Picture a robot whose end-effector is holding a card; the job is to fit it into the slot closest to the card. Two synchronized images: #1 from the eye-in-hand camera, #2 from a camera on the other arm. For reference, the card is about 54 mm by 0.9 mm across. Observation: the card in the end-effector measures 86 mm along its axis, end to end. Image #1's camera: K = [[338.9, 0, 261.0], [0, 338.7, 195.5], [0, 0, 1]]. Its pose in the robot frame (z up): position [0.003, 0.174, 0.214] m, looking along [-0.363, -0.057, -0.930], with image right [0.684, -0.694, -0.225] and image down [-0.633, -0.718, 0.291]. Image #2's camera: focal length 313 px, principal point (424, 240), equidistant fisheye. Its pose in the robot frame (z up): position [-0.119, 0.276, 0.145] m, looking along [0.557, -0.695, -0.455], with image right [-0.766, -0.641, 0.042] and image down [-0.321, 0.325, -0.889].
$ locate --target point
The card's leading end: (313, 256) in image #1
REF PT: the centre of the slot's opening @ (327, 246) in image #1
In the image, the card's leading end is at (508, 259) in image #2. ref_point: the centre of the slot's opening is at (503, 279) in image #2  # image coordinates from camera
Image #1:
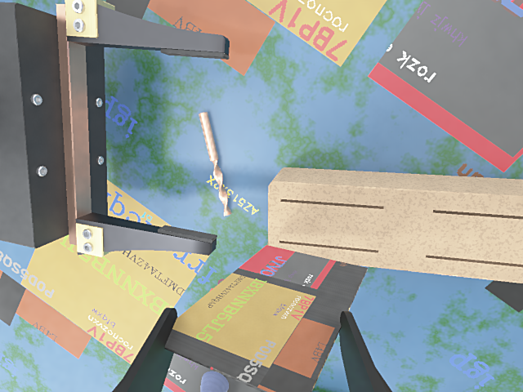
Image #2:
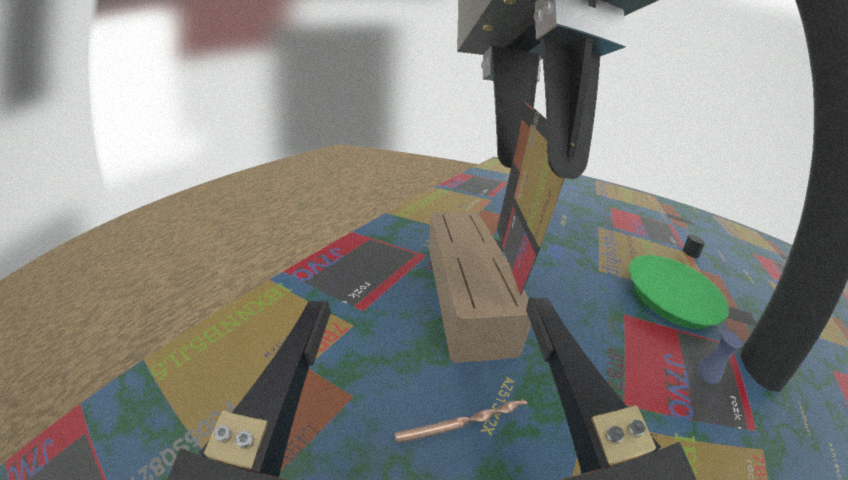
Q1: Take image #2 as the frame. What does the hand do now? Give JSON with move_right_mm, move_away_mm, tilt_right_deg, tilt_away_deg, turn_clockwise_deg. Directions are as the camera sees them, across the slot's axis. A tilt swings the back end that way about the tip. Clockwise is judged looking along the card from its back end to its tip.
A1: {"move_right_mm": -0.1, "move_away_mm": 6.8, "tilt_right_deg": -5, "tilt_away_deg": 14, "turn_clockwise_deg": 0}
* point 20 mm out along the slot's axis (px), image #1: (325, 263)
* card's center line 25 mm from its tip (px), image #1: (295, 278)
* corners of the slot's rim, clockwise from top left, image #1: (281, 240), (377, 250), (376, 252), (281, 243)
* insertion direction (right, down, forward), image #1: [0.22, -0.29, 0.93]
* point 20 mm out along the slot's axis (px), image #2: (509, 252)
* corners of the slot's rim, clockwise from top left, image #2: (491, 258), (493, 258), (518, 305), (515, 305)
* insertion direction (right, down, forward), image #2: [-0.04, 0.89, 0.46]
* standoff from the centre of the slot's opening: 18.7 mm
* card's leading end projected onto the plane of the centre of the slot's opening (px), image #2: (502, 285)
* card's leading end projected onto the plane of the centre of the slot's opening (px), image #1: (316, 241)
